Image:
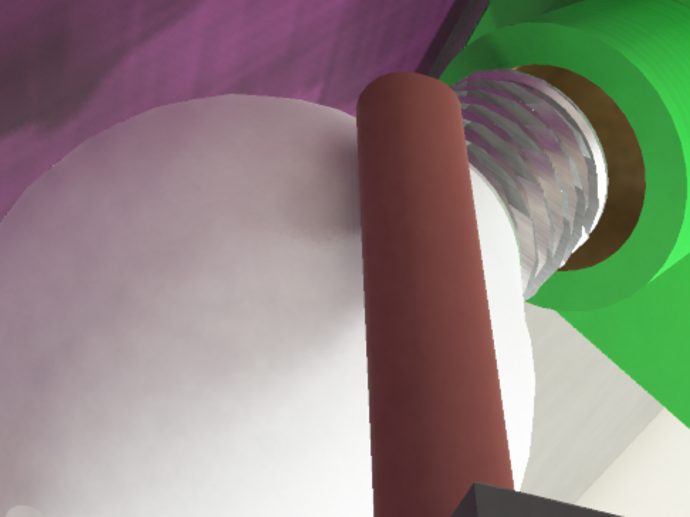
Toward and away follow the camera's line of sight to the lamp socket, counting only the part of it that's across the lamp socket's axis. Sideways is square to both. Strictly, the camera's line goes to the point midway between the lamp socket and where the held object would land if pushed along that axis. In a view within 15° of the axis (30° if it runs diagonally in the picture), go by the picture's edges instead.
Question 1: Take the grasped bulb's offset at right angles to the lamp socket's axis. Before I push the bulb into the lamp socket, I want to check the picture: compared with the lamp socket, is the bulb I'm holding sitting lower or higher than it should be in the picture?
higher
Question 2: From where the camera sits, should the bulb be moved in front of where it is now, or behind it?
in front
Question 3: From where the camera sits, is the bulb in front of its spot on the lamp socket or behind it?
behind
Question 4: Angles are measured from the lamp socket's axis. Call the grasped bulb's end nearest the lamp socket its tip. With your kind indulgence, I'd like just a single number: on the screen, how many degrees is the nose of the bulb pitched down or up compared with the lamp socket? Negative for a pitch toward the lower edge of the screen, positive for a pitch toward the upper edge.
+7°
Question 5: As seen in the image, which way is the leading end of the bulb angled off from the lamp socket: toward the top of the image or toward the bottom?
top
